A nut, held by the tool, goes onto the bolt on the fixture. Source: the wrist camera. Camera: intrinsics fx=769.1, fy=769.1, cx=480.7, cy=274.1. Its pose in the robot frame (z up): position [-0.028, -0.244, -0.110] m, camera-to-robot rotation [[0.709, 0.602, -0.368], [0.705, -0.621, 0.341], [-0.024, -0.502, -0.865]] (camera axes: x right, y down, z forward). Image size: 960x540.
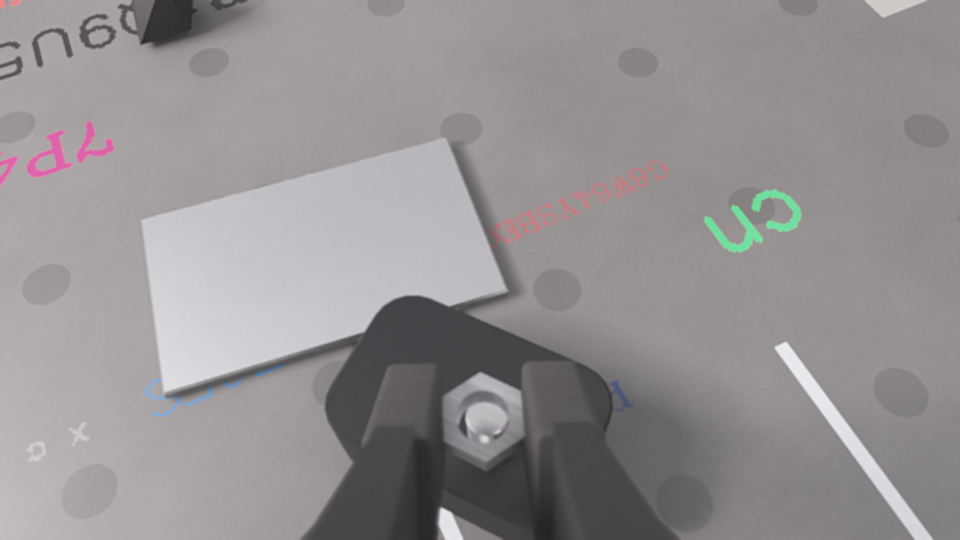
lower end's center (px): (484, 427)
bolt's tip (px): (487, 414)
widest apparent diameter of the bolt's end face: 42 px
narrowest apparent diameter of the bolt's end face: 40 px
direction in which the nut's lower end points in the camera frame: [0.03, 0.44, 0.90]
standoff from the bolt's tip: 9 mm
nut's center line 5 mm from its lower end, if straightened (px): (483, 417)
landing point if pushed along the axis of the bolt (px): (485, 443)
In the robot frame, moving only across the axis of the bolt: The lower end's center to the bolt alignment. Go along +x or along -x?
-x
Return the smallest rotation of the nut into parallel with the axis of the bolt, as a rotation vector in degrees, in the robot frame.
[-3, -2, 0]
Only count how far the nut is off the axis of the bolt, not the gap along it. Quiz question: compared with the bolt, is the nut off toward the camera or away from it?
Toward it
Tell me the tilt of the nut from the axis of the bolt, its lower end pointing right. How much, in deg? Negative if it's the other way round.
0.5
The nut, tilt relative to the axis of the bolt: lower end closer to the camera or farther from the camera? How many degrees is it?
farther, 3.7°
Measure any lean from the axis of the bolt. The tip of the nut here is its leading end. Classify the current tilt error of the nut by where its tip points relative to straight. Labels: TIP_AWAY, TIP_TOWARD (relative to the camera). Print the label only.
TIP_AWAY
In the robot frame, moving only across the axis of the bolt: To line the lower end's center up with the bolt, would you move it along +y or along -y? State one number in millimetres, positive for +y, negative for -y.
4
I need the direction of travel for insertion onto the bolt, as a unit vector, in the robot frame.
[0.00, 0.00, -1.00]
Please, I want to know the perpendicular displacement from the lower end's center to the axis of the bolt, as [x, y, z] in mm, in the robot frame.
[-3.5, 4.1, 0.0]
